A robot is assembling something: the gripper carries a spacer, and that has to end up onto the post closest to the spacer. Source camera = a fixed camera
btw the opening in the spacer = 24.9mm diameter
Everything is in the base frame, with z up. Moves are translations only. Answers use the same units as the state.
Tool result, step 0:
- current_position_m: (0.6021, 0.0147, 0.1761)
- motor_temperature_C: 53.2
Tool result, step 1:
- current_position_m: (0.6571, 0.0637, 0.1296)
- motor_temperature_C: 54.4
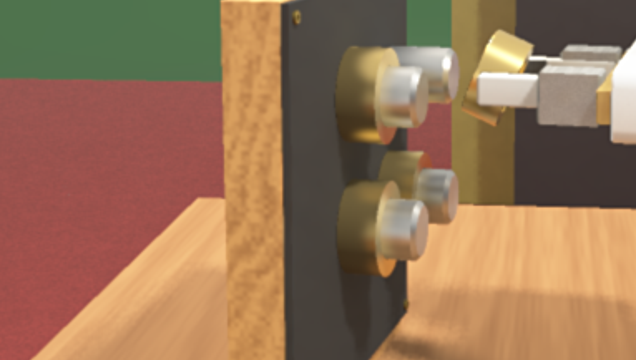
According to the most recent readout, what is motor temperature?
54.4 C
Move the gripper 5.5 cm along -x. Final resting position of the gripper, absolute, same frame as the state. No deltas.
(0.6021, 0.0637, 0.1296)
